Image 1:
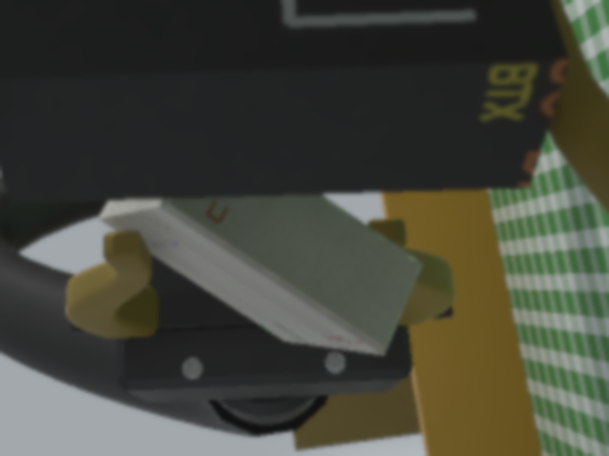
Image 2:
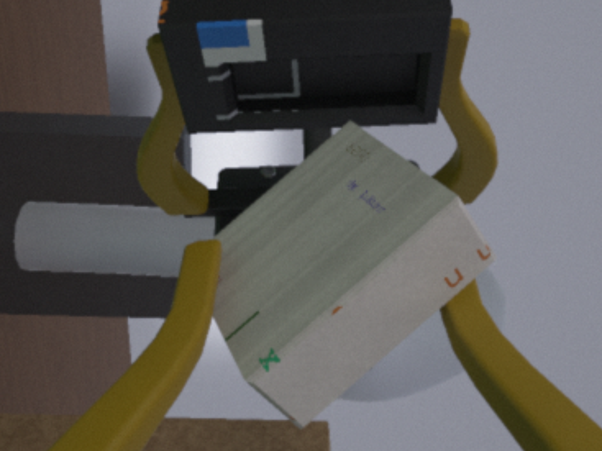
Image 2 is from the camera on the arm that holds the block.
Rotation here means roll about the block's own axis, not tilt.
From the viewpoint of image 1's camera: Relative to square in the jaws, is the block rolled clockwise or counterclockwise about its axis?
clockwise
